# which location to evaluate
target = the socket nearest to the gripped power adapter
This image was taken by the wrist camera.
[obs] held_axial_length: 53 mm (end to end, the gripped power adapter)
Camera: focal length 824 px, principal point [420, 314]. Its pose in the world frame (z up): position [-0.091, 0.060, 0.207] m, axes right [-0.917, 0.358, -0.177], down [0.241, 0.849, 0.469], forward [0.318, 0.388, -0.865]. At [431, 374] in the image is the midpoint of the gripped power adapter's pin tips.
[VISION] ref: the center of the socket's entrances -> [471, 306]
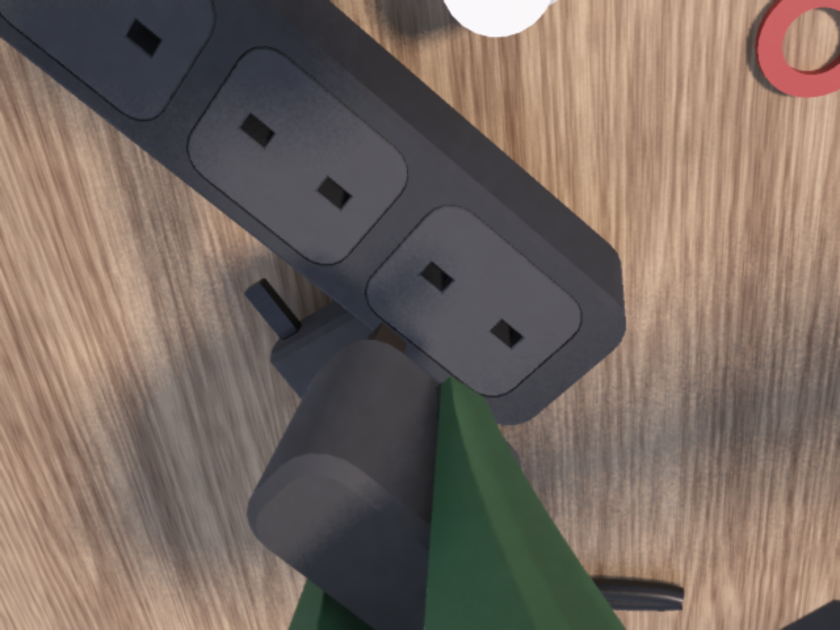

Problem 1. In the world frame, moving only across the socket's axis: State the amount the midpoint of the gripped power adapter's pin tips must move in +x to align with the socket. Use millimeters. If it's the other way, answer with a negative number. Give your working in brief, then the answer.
Move right ≈ 4.2 mm, along [-0.83, 0.56, 0.00]
Move away from the camera ≈ 5.3 mm, along [0.56, 0.83, 0.00]
x: 4.2 × -0.83 + 5.3 × 0.56 = -0.5 mm
Answer: -0.5

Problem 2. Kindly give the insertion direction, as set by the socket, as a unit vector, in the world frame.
[0.00, 0.00, -1.00]

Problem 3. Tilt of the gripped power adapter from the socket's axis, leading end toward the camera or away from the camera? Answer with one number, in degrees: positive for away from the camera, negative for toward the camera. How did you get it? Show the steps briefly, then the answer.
If it were straight, the gripped power adapter would be seen about 34° from end-on
It's seen about 32° from end-on
Its rear end leans 34 - 32 = 2° toward the camera, so its leading end points away from the camera
Answer: 2

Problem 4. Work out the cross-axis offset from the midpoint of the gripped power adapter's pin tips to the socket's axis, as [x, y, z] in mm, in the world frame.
[-0.6, 6.7, 0.0]

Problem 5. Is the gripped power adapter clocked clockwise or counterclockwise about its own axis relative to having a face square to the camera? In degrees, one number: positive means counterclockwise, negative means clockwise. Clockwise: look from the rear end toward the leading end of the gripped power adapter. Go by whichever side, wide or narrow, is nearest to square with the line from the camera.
-28

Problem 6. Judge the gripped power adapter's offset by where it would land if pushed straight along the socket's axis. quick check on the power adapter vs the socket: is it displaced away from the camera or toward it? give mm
toward the camera, 5.3 mm

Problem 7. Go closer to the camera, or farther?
Farther.

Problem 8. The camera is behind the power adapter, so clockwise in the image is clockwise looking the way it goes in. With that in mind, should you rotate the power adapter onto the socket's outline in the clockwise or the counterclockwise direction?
Rotate it in the counterclockwise direction.

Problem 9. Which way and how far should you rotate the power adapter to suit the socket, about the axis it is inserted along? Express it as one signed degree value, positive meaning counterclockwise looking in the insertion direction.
+2°

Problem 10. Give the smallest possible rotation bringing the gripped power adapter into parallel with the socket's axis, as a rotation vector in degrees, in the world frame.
[-1, 2, 0]
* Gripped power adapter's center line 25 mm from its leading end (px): [410, 450]
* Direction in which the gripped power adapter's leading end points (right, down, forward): [0.15, -0.45, 0.88]
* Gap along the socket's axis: 40.4 mm
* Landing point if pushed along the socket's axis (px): [459, 282]
